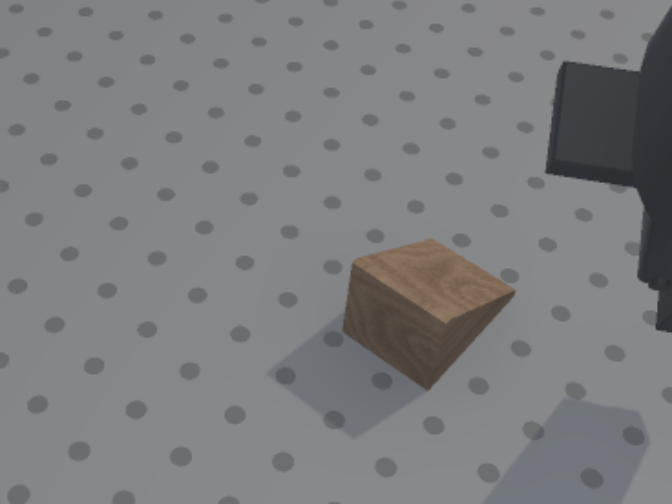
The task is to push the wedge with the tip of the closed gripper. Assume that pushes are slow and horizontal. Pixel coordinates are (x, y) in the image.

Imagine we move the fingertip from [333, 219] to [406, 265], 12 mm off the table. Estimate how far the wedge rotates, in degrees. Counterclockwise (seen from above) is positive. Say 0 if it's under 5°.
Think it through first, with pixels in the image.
In the image, it goes mostly right.
The center of mass is at [422, 303].
The push's line passes above the center of mass.
Pushing right, above the center of mass, turns it clockwise.
Answer: -16
